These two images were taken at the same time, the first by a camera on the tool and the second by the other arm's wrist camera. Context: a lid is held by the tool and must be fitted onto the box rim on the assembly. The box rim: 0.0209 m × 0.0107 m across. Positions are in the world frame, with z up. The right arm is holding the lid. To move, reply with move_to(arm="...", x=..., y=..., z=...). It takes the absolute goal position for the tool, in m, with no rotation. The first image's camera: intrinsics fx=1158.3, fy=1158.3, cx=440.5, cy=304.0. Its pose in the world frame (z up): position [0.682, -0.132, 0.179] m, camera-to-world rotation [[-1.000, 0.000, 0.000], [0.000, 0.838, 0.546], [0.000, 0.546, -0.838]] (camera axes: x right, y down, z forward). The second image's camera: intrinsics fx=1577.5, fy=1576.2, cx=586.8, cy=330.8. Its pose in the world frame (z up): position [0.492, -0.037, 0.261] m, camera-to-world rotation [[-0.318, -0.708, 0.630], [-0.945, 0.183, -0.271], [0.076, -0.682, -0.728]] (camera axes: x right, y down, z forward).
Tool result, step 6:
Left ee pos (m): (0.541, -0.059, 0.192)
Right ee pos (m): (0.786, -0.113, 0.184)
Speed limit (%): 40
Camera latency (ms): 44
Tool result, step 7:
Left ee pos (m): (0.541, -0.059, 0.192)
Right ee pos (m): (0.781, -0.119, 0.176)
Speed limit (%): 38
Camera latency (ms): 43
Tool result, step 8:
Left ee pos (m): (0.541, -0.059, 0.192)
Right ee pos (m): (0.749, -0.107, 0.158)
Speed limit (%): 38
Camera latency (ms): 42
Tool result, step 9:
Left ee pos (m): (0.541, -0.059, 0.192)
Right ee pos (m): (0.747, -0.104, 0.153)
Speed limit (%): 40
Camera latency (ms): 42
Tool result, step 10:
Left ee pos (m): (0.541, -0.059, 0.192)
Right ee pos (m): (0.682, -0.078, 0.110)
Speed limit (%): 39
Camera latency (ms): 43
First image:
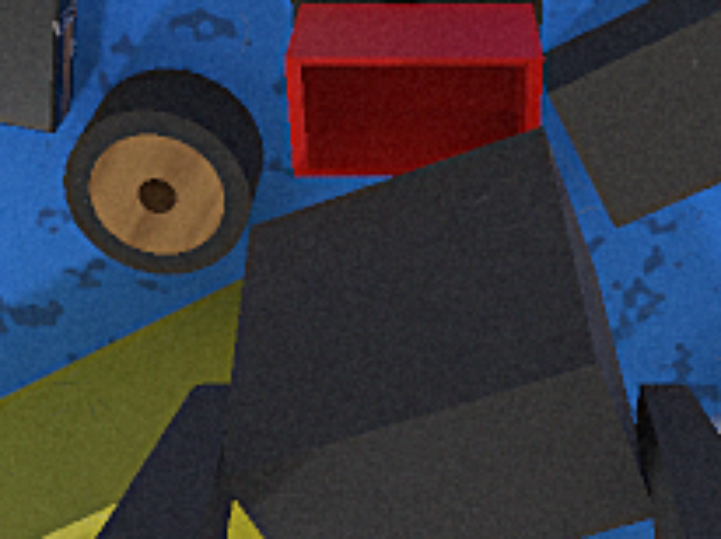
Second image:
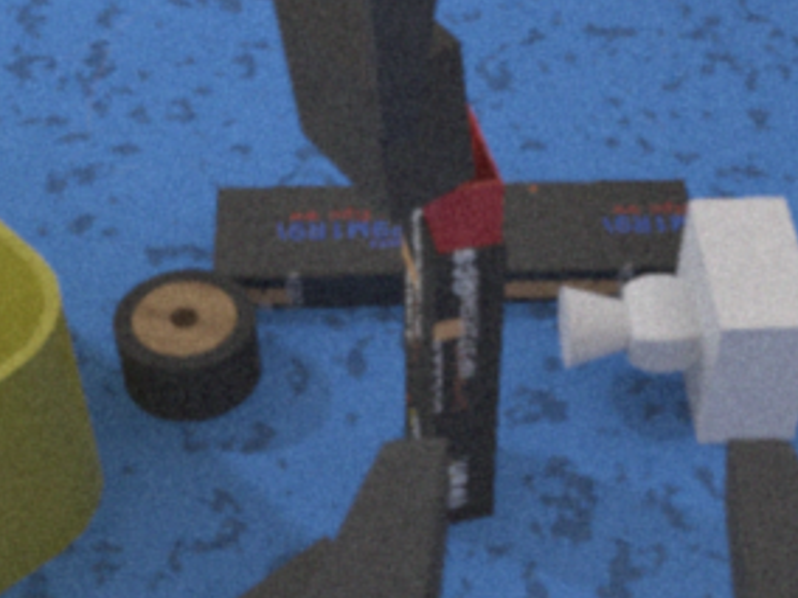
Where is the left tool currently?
(0.541, -0.059, 0.192)

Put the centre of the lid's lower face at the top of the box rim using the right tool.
move_to(arm="right", x=0.683, y=-0.090, z=0.109)

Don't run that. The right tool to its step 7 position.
move_to(arm="right", x=0.781, y=-0.119, z=0.176)

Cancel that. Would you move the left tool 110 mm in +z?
move_to(arm="left", x=0.541, y=-0.059, z=0.302)
